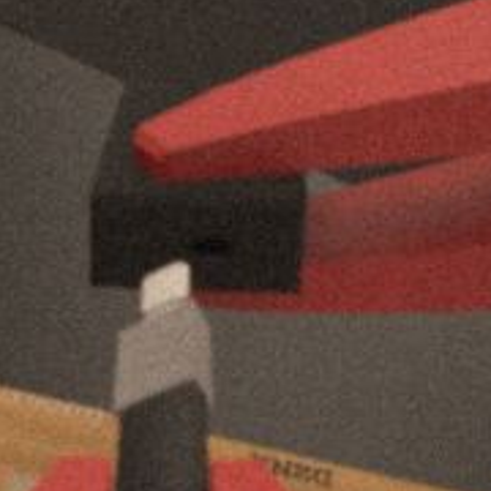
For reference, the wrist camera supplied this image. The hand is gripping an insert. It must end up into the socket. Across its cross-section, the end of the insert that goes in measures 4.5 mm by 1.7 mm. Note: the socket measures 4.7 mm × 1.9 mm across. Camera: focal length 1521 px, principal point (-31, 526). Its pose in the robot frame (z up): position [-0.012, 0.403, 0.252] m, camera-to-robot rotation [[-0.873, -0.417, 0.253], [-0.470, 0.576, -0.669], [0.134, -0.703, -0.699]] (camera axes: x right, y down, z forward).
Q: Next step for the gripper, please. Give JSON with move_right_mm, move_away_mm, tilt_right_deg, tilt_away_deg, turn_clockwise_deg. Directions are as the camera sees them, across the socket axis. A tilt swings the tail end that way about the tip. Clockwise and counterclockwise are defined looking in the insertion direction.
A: {"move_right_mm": 3.6, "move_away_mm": 3.2, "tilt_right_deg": -4, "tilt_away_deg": 0, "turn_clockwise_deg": 27}

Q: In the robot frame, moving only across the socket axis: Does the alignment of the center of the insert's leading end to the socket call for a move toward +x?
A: No

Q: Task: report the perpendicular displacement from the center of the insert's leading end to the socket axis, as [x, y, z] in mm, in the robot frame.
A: [-3.9, -0.6, -2.7]

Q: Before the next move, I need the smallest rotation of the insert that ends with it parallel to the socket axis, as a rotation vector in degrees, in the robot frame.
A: [0, 1, -3]

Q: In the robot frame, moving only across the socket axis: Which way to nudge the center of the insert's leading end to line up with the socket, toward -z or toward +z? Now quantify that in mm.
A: -z, 2.7 mm

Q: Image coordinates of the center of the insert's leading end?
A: (166, 276)

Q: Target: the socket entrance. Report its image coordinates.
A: (208, 248)

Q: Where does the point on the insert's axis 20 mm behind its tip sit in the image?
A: (163, 375)

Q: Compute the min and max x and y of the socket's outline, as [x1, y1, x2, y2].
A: [185, 239, 231, 257]

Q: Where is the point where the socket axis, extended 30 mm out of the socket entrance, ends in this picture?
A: (191, 380)

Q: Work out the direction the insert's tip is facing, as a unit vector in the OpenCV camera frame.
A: [0.12, -0.54, 0.83]

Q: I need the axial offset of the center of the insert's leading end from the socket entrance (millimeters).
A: 16.0 mm

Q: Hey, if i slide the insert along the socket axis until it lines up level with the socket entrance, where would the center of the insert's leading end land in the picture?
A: (177, 214)

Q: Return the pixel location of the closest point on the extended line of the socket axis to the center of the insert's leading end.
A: (200, 313)
